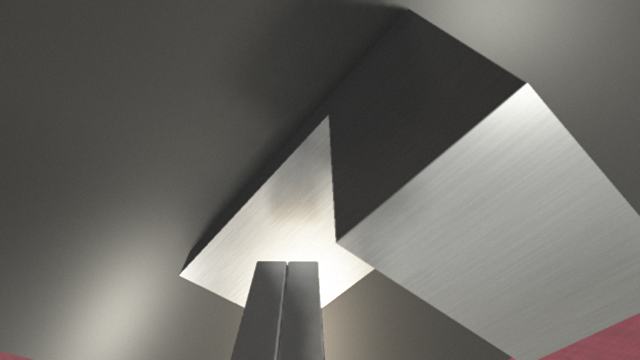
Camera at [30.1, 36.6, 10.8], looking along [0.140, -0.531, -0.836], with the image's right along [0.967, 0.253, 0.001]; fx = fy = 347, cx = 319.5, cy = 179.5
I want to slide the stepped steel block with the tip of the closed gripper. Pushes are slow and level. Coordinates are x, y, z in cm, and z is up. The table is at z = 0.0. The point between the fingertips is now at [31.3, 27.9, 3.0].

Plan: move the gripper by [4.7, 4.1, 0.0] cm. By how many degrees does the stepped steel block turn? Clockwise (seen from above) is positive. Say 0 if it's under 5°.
-21

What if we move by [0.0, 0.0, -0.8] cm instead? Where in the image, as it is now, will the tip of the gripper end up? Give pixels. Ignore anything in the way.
[290, 257]
